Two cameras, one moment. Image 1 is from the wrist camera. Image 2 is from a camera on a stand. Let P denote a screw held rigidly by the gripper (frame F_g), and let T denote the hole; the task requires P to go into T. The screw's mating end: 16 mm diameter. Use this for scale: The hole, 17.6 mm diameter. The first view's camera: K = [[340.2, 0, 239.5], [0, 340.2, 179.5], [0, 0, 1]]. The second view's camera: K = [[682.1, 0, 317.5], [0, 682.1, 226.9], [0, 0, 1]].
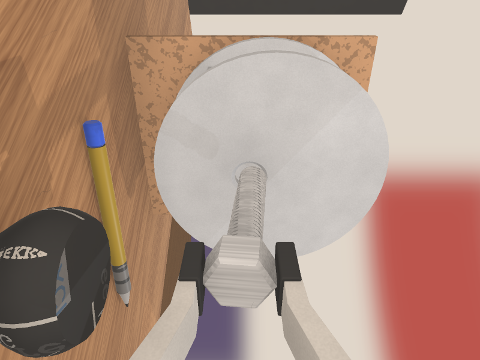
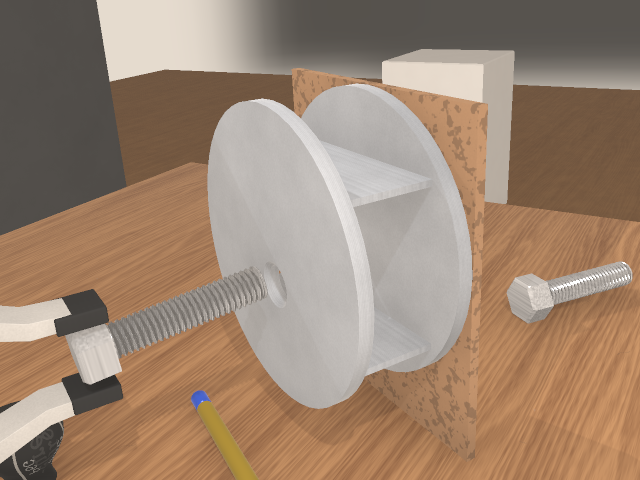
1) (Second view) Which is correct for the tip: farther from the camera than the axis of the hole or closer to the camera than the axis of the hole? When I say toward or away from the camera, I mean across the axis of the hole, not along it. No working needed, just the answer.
farther
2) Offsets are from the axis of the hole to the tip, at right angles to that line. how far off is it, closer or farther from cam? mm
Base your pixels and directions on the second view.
farther, 2.0 mm
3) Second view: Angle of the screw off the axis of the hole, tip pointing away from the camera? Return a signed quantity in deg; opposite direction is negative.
-3.2
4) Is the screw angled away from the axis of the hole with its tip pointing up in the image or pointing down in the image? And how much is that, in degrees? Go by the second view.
up, 4.8°
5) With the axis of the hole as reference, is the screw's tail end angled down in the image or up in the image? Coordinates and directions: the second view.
down
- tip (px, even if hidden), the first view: (253, 177)
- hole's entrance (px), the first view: (249, 177)
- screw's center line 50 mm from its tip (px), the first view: (245, 231)
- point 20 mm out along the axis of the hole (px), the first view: (250, 195)
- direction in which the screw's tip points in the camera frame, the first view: [0.10, -0.49, 0.86]
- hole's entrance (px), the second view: (275, 284)
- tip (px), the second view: (259, 282)
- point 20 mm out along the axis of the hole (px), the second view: (234, 297)
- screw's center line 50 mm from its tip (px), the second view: (152, 324)
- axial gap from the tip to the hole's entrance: 0.59 cm
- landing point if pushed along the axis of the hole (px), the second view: (271, 278)
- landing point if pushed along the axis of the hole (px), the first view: (252, 172)
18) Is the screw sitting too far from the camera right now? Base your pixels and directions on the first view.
No
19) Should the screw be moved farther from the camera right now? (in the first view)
Yes
